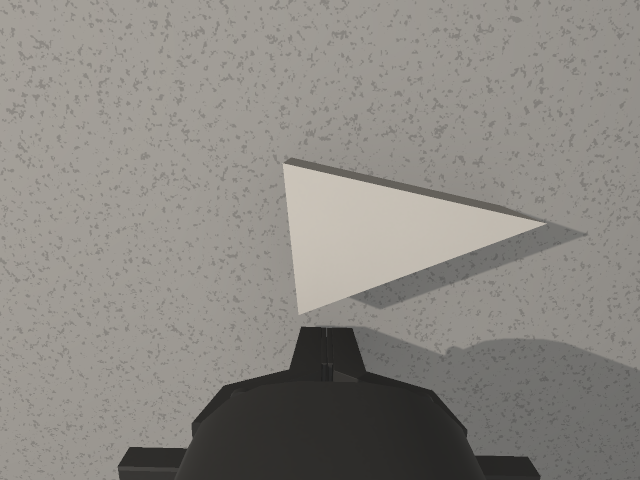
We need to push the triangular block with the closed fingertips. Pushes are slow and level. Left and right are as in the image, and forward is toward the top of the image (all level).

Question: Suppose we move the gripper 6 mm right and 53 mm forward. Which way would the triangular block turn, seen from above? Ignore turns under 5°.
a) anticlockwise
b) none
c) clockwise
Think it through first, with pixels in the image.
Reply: The push goes from (325, 352) to (345, 199).
In the image, it goes mostly up.
The center of mass is at (369, 225). Projected to the push's height, it's at (366, 219).
The push's line passes left of the center of mass.
Pushing up, left of the center of mass, turns it clockwise.
Answer: c

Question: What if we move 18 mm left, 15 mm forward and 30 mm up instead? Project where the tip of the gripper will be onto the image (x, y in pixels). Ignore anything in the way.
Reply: (257, 362)

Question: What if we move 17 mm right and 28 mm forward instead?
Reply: (379, 274)
